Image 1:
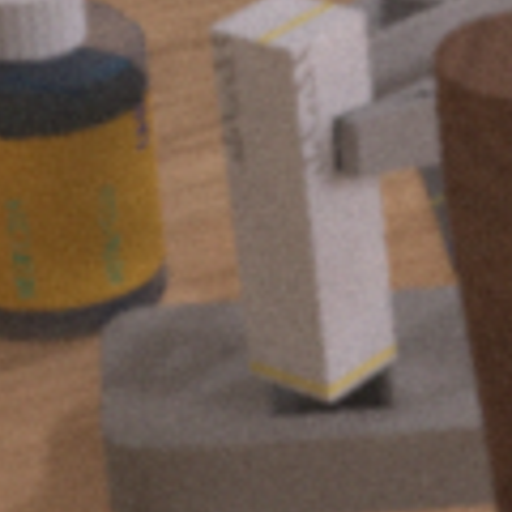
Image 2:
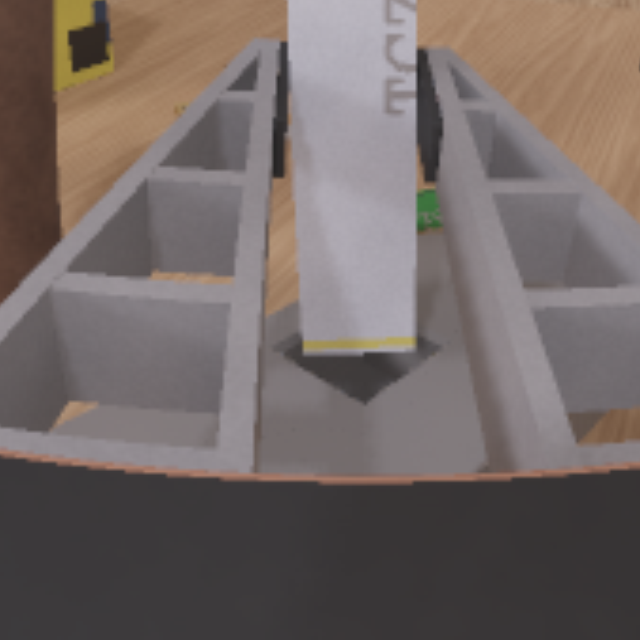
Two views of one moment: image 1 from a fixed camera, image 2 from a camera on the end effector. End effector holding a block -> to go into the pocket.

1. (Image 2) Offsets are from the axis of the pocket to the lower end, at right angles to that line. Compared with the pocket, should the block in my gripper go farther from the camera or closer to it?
It should go closer to the camera.
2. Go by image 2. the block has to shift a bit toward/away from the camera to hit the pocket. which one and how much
toward, 1.7 mm
